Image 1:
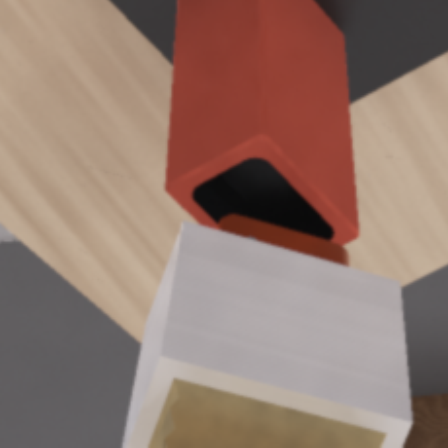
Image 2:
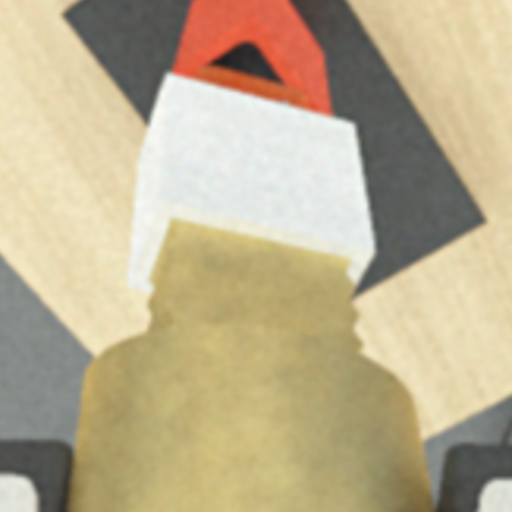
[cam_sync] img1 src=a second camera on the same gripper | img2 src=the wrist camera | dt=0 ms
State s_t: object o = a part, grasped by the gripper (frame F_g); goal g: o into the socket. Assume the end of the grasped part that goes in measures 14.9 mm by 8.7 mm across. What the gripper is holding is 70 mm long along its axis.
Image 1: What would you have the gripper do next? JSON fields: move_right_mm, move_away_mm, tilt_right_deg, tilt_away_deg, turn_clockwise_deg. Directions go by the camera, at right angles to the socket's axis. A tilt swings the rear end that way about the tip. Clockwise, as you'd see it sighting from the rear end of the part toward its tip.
{"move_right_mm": -1.2, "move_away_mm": -1.9, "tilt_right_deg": 2, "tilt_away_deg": 15, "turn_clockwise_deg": 37}

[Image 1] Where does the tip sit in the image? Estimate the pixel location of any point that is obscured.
[275, 260]

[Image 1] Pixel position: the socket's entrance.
[264, 214]

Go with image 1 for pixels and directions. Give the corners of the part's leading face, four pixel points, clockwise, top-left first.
[225, 211], [348, 246], [324, 308], [202, 274]

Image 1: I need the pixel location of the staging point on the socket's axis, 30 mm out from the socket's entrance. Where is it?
[266, 444]

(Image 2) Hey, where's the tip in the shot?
[244, 103]

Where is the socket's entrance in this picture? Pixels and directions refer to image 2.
[254, 103]

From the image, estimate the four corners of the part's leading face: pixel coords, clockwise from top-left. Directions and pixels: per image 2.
[201, 63], [306, 92], [285, 141], [183, 114]

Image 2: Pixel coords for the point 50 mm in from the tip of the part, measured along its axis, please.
[255, 413]

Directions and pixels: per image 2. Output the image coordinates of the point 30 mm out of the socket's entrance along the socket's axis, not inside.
[250, 198]

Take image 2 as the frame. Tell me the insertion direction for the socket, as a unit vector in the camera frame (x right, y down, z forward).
[-0.01, -0.46, 0.89]

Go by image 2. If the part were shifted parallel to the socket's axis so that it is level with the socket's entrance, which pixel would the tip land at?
[245, 90]

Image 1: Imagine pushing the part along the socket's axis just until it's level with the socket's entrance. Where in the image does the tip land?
[275, 226]

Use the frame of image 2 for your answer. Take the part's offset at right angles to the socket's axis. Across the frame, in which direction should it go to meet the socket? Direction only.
right

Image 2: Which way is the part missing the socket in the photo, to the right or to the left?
It's missing it to the left.
